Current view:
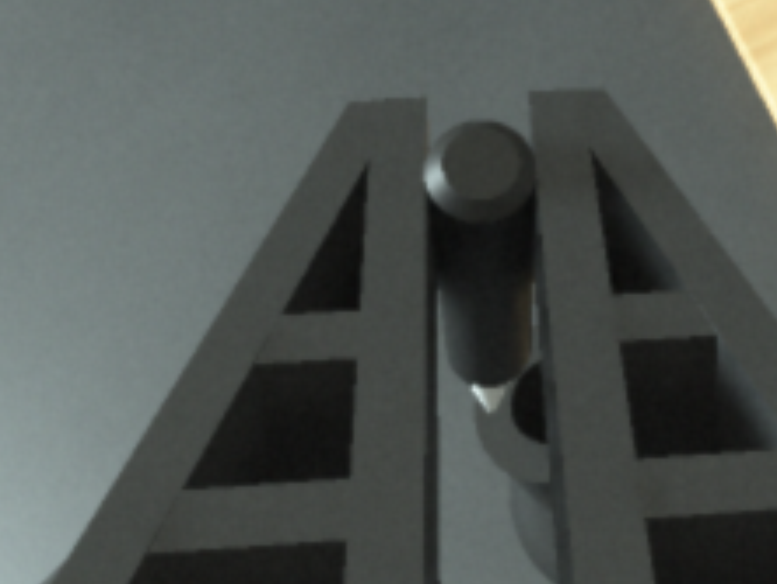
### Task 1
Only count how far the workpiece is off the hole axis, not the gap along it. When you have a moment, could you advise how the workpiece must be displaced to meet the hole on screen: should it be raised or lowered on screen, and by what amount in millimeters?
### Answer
Raised, 2 mm
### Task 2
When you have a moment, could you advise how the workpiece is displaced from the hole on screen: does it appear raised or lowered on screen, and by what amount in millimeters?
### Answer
Lowered, 2 mm
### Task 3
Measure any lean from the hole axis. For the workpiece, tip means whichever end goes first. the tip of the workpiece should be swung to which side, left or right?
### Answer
right
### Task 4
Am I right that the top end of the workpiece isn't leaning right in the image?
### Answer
No
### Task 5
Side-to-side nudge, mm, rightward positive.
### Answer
4 mm
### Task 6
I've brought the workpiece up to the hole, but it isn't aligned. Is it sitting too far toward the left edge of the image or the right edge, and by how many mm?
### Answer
The left edge, 4 mm
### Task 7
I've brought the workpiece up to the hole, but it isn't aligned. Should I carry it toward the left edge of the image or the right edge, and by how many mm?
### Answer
The right edge, 4 mm
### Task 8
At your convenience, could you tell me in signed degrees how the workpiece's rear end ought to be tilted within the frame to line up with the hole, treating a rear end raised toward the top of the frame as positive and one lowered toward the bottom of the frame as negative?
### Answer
+4.3°
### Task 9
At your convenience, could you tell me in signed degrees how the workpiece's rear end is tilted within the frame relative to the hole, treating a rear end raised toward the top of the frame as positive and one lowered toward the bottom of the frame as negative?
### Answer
-4.3°
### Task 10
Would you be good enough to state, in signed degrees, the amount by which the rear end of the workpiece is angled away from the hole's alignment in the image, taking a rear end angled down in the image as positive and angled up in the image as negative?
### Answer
+4.3°
